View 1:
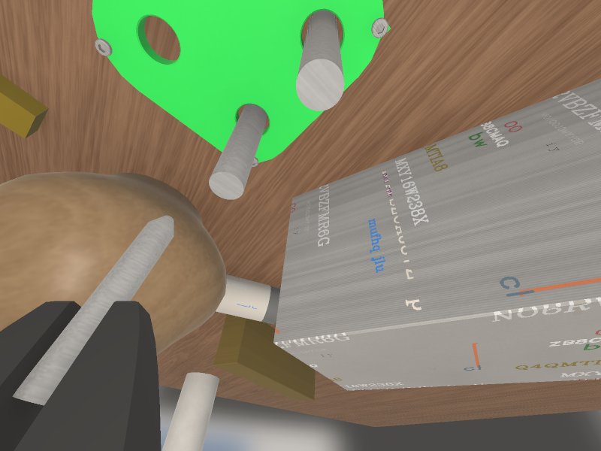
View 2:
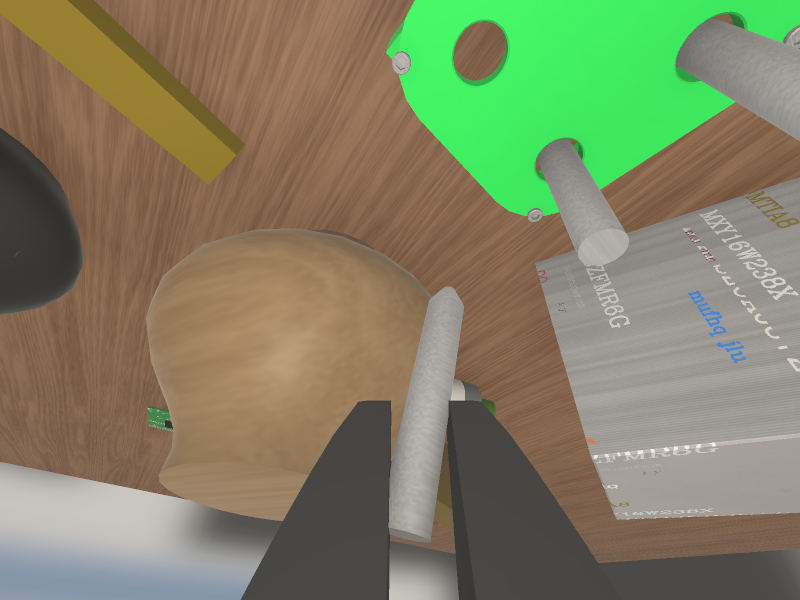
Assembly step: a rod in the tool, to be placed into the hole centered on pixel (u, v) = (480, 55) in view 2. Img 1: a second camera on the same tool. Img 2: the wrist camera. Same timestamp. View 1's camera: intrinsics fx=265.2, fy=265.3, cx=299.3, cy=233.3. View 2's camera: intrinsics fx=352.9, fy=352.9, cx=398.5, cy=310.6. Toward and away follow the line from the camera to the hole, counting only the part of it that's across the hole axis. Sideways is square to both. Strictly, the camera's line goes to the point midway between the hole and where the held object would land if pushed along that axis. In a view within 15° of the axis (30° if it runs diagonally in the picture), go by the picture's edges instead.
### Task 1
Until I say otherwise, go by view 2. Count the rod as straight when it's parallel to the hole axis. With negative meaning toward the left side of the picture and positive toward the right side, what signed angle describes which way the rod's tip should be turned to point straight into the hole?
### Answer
-9°
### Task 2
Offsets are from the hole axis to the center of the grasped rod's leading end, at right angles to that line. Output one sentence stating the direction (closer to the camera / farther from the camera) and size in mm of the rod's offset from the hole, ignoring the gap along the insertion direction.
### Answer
The rod is 43.1 mm farther from the camera.
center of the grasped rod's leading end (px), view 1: (169, 218)
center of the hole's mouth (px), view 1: (158, 41)
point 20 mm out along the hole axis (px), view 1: (123, 63)
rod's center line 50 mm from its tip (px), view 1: (55, 374)
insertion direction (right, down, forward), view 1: [0.07, -0.74, 0.67]
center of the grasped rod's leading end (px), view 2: (448, 290)
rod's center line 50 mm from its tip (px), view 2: (410, 498)
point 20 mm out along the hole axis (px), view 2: (489, 84)
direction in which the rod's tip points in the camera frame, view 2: [0.22, -0.76, 0.62]
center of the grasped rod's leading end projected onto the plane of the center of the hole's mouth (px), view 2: (446, 229)
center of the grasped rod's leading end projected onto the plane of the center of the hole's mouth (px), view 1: (195, 172)
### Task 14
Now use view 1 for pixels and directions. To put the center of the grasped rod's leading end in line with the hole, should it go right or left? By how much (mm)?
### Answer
left, 31.9 mm
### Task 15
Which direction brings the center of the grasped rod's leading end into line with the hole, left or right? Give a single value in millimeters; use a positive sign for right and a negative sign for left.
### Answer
-31.9
